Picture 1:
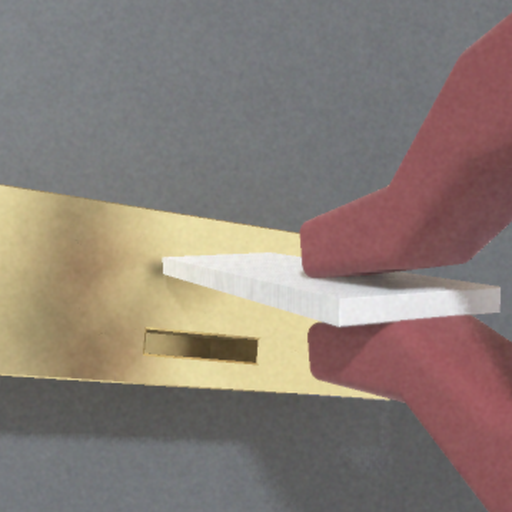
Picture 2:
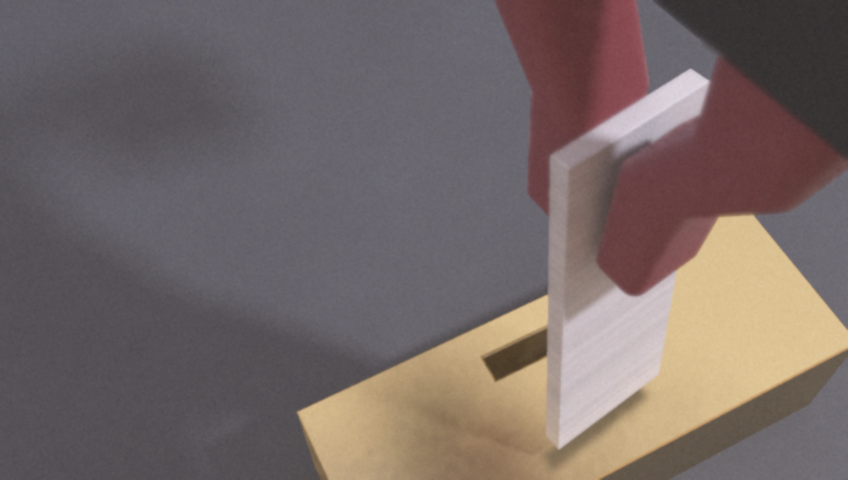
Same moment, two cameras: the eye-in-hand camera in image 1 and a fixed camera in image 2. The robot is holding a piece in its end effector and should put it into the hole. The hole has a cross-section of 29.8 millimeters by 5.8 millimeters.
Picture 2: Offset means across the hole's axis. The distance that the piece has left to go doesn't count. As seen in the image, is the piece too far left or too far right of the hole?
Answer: Too far right

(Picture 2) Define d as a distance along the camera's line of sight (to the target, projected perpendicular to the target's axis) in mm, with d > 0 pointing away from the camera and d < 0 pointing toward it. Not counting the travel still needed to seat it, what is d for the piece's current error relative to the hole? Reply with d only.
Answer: -13.9

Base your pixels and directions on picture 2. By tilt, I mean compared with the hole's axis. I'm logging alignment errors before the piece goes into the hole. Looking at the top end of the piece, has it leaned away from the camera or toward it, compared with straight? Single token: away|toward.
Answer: away

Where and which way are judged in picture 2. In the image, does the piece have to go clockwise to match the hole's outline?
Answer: Yes.

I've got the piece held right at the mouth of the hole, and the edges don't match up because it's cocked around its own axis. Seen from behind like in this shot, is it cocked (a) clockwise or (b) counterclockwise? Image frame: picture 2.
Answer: b

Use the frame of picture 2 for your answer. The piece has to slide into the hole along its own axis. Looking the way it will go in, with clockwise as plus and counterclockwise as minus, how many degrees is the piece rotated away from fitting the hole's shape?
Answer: -10°

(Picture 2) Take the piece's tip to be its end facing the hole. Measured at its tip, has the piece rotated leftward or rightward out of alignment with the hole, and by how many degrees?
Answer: Rightward, 6°

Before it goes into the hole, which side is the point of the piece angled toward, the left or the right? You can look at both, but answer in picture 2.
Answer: It's angled toward the right.

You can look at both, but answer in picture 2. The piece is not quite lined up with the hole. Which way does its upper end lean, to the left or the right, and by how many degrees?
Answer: To the left, 6°
